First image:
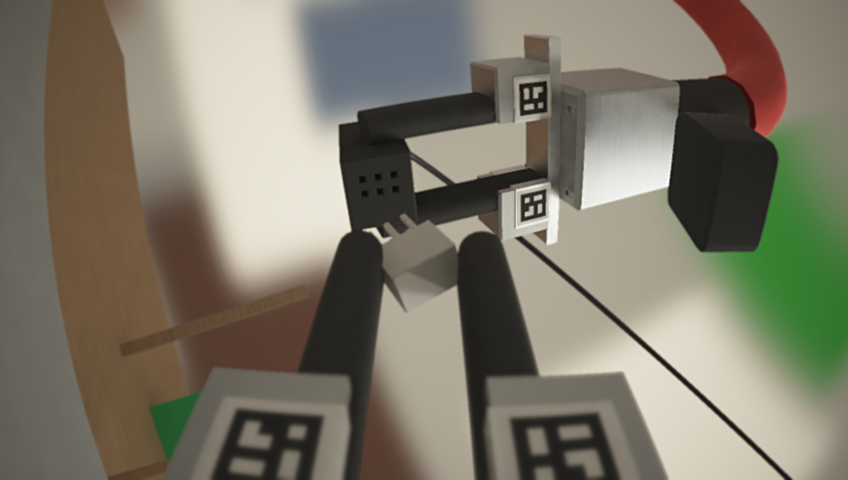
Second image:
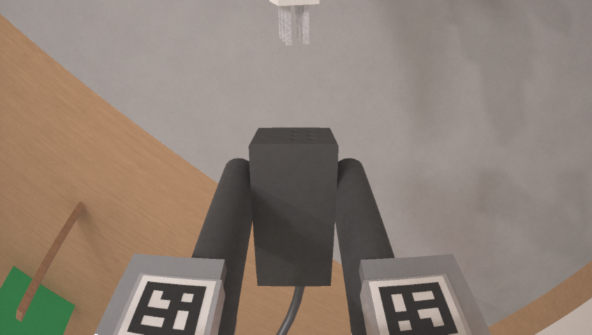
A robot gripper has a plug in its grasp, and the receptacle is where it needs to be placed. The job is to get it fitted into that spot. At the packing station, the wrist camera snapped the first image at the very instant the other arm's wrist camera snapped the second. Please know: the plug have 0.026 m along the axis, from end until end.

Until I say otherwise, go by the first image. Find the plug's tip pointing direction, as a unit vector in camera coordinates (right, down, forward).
[-0.43, -0.43, 0.80]
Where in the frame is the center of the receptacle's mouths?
(378, 184)
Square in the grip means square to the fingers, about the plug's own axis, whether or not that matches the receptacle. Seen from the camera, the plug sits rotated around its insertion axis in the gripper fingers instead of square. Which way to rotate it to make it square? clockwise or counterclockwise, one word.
clockwise
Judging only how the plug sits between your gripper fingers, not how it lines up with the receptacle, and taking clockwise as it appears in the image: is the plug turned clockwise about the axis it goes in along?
No
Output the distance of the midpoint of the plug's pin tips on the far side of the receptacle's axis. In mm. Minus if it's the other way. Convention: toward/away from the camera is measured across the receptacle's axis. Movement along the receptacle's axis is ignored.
3
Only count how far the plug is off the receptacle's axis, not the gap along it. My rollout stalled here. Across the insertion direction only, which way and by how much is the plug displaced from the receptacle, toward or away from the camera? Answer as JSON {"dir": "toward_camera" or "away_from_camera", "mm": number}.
{"dir": "away_from_camera", "mm": 3}
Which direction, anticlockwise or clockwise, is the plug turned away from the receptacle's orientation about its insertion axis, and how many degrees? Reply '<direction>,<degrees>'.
anticlockwise,12
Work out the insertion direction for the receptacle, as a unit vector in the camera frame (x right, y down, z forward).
[-0.17, -0.47, 0.87]
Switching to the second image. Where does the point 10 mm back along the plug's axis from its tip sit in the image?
(292, 8)
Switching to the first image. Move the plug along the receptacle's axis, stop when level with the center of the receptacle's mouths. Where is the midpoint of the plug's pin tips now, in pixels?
(379, 192)
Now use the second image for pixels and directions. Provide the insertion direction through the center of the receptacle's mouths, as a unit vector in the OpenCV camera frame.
[0.00, 0.95, 0.32]
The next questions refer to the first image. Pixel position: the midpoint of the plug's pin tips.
(389, 233)
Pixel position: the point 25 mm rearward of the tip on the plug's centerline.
(429, 278)
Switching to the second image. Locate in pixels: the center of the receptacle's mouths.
(303, 134)
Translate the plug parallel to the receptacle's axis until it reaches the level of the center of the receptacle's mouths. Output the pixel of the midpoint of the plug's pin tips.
(293, 134)
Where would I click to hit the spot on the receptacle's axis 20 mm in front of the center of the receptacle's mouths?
(303, 70)
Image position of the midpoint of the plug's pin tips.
(293, 40)
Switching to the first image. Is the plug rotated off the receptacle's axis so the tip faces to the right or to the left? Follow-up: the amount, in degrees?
Left, 15 degrees
